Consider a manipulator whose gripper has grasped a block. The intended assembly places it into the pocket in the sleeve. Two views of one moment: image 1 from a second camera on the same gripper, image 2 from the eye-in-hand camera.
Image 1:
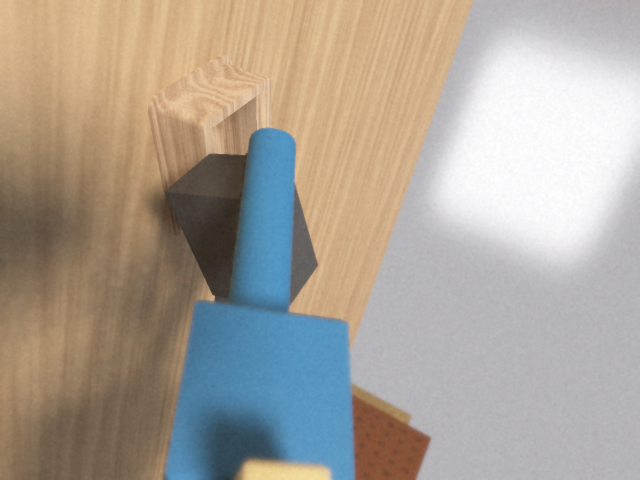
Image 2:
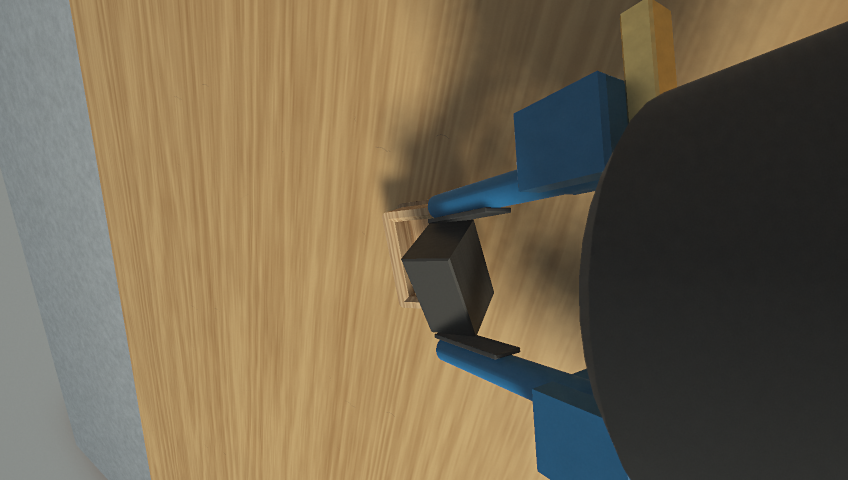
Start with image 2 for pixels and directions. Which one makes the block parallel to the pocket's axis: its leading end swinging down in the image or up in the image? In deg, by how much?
down, 18.6°
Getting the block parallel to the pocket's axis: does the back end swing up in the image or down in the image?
up
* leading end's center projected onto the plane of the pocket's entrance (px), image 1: (192, 218)
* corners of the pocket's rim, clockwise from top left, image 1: (217, 131), (261, 98), (263, 195), (226, 231)
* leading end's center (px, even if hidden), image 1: (209, 226)
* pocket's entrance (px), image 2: (419, 260)
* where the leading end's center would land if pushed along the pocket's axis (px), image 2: (468, 253)
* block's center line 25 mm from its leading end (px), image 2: (440, 297)
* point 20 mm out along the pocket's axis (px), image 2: (396, 275)
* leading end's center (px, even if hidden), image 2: (463, 257)
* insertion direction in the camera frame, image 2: [0.45, -0.24, 0.86]
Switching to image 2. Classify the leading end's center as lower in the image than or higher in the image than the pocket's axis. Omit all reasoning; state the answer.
higher
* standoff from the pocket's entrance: 5.9 mm
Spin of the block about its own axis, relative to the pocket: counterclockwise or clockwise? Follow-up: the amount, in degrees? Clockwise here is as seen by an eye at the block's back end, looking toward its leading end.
0.0°
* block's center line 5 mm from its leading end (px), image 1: (223, 228)
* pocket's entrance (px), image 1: (243, 167)
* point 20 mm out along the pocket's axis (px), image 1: (298, 190)
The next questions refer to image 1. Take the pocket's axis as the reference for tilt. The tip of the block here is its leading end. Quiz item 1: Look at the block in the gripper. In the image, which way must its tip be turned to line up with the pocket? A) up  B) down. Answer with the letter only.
A
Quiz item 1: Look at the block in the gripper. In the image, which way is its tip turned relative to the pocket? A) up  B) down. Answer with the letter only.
B
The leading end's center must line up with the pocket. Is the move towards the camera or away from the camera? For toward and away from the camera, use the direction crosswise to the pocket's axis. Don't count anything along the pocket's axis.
away
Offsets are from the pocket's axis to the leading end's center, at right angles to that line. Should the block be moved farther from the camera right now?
Yes
